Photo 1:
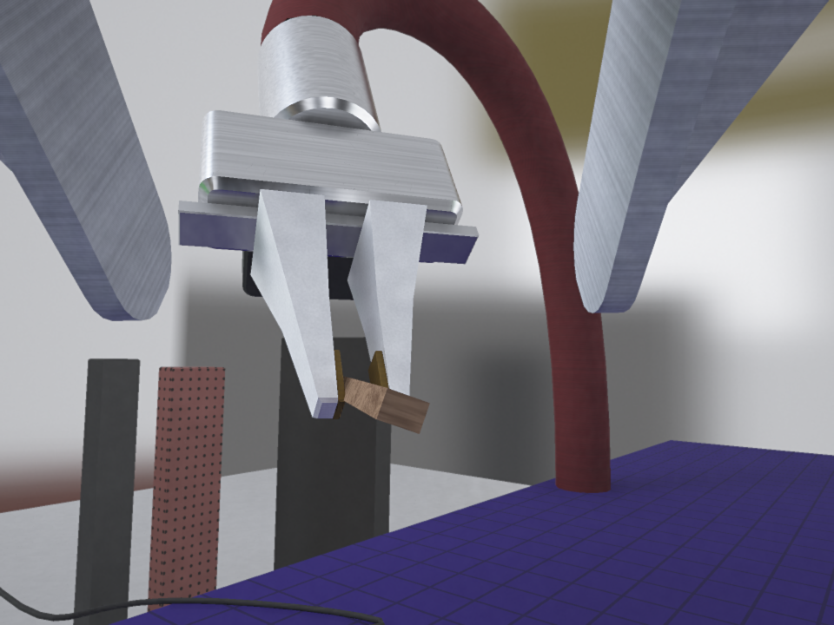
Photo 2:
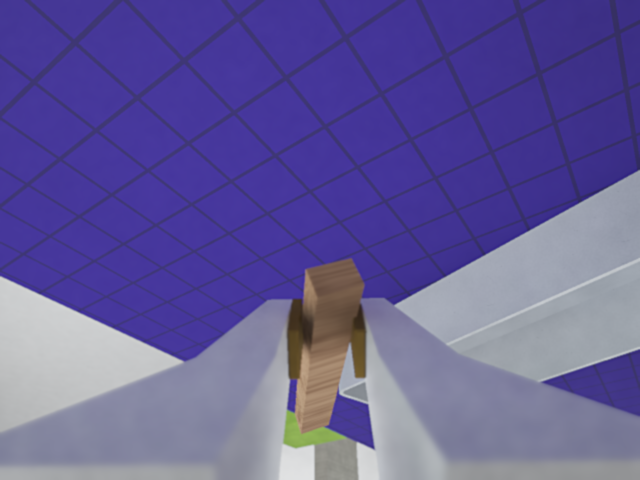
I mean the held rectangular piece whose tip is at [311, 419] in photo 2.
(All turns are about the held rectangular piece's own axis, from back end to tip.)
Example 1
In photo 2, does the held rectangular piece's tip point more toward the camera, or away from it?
Away

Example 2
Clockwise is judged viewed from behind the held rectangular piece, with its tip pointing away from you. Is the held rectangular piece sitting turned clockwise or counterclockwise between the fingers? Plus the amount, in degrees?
Counterclockwise, 19.1 deg

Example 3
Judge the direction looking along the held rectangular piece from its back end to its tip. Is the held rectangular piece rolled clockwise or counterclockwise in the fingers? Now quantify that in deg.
Counterclockwise, 19.1 deg

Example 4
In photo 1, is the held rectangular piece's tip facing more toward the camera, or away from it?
Toward
